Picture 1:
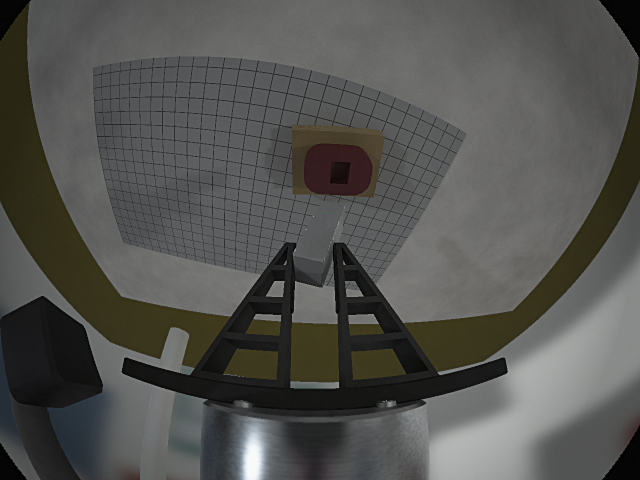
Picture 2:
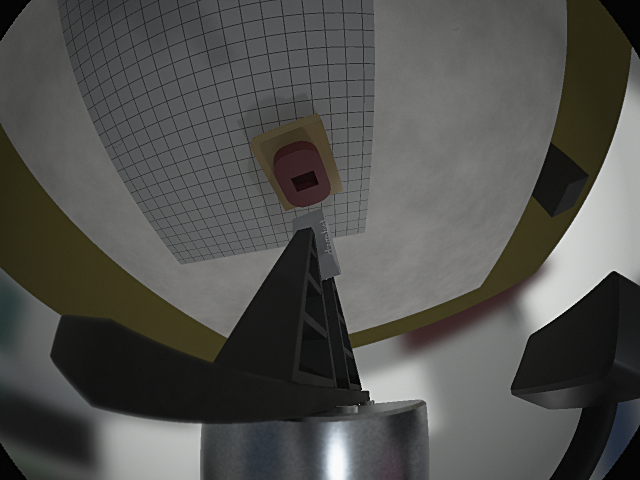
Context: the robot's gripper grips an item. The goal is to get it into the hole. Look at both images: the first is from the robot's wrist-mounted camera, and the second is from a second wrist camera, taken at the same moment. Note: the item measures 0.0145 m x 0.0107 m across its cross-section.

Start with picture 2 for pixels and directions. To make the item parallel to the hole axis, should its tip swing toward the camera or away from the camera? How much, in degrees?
toward, 17°
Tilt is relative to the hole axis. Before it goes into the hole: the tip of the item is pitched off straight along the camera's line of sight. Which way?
Away from the lens
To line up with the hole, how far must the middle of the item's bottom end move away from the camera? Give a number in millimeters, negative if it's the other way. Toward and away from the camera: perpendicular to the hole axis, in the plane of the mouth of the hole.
7.4
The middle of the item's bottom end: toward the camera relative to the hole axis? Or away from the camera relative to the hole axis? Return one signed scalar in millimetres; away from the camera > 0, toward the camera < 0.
-7.4
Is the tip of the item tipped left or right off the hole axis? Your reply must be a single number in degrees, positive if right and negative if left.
2
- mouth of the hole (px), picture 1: x=340, y=173
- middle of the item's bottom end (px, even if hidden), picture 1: x=332, y=215
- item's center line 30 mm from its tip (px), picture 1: x=313, y=260
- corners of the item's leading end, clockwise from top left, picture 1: x=322, y=201, x=344, y=205, x=341, y=229, x=322, y=225
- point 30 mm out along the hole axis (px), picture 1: x=345, y=197
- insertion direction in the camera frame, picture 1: [0.00, -0.67, 0.74]
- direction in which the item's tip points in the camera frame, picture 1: [0.29, -0.63, 0.72]
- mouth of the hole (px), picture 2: x=305, y=181
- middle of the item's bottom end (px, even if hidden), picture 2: x=311, y=222
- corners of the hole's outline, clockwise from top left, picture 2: x=290, y=178, x=313, y=170, x=319, y=184, x=297, y=192
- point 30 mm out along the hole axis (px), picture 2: x=311, y=211
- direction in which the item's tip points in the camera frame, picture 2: [-0.07, -0.53, 0.85]
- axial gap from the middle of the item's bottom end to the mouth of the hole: 46.2 mm
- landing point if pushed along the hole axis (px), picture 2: x=300, y=172
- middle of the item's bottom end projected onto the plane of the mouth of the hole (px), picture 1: x=328, y=173
